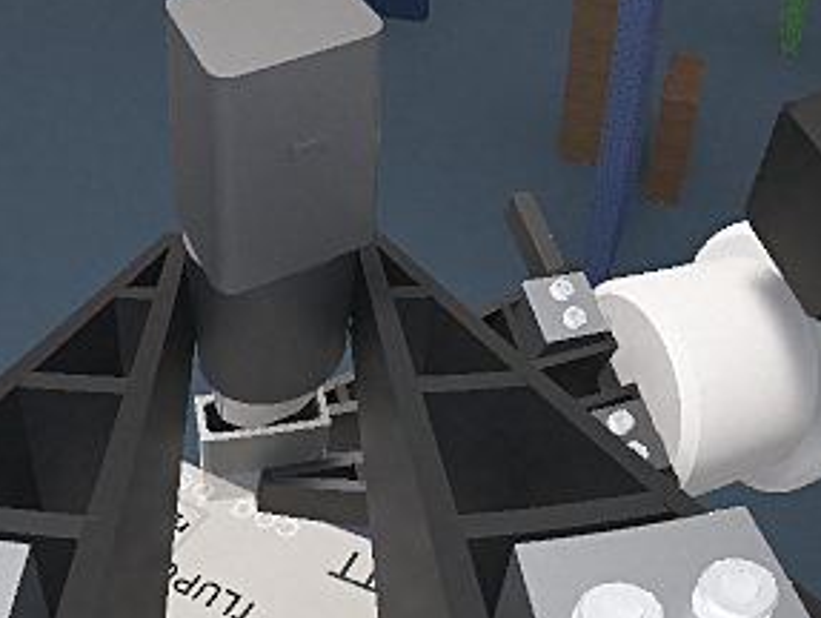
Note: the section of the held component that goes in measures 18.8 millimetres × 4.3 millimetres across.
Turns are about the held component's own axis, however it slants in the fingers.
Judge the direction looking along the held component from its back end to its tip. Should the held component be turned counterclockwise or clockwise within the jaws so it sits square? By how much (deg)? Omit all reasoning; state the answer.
Clockwise, 25 degrees
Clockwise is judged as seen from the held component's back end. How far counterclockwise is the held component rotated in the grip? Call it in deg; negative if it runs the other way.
25
